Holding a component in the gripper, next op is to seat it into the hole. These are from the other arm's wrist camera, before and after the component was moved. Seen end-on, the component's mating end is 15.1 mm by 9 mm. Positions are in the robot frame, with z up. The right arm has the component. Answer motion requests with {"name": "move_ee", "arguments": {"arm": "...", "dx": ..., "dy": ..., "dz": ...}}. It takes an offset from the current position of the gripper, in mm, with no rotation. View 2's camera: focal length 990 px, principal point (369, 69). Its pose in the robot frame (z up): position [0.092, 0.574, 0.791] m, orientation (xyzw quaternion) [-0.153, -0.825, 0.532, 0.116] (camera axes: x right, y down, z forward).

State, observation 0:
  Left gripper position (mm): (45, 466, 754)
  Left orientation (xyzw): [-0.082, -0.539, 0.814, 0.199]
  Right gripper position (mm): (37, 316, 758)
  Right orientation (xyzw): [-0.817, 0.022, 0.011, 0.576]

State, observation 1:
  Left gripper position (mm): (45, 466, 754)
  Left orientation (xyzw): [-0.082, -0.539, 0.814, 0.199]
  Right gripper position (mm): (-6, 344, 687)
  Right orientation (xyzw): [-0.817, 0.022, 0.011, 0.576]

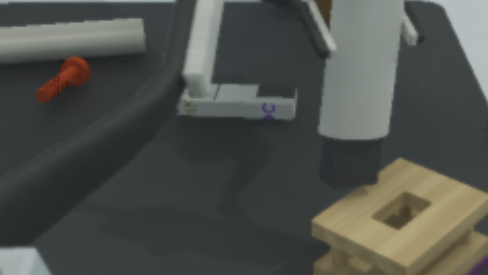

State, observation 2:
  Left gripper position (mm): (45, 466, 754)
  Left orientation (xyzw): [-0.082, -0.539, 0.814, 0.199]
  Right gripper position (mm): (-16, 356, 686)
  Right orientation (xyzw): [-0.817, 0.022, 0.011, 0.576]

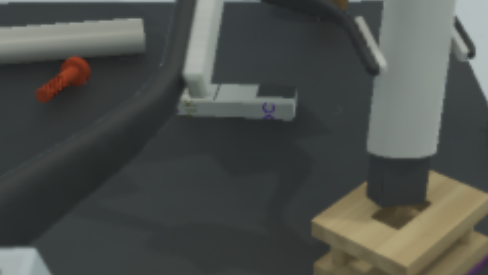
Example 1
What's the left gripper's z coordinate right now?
754 mm
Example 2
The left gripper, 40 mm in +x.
{"name": "move_ee", "arguments": {"arm": "left", "dx": 40, "dy": 0, "dz": 0}}
